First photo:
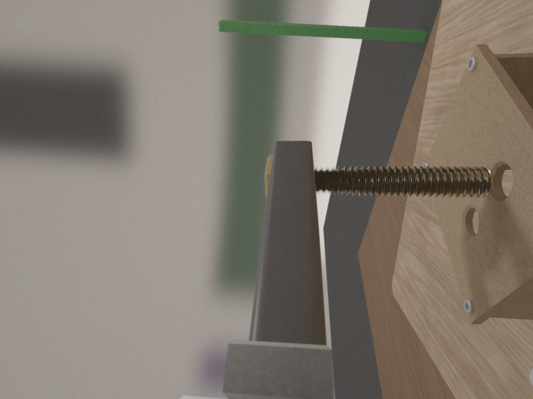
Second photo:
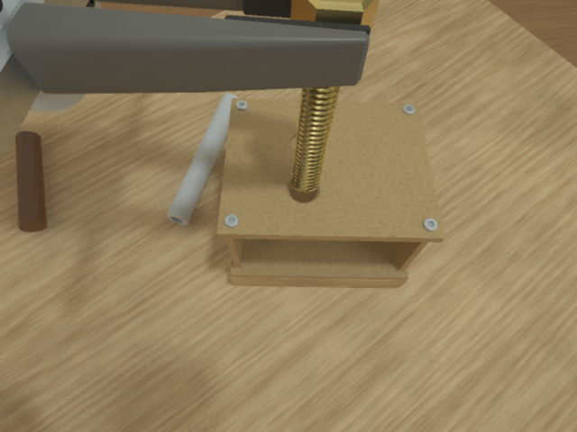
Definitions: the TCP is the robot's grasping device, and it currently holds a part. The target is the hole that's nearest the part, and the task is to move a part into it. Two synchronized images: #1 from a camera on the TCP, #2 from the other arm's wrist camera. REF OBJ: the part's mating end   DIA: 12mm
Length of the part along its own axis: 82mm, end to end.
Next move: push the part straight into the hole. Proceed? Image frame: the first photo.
Not yet. Swing the part's tail end 3° closer to the camera, pivoting on its leading end. Move the part 0.13 cm closer to the camera. Then push it straight in.
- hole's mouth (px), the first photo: [499, 181]
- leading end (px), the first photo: [486, 182]
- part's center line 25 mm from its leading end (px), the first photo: [413, 181]
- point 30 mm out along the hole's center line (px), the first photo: [413, 180]
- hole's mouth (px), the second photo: [303, 189]
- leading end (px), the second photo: [305, 181]
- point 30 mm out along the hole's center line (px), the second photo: [308, 144]
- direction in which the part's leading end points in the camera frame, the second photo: [-0.06, 0.50, 0.86]
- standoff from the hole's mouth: 0.40 cm
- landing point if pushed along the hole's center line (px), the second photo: [304, 186]
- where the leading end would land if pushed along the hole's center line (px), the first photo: [497, 182]

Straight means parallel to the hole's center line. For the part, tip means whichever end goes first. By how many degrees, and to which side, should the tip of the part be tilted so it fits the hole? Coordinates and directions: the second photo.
2° to the right

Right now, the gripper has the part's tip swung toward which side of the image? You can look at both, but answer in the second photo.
Left

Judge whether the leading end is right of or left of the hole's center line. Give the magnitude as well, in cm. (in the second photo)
0.04 cm right
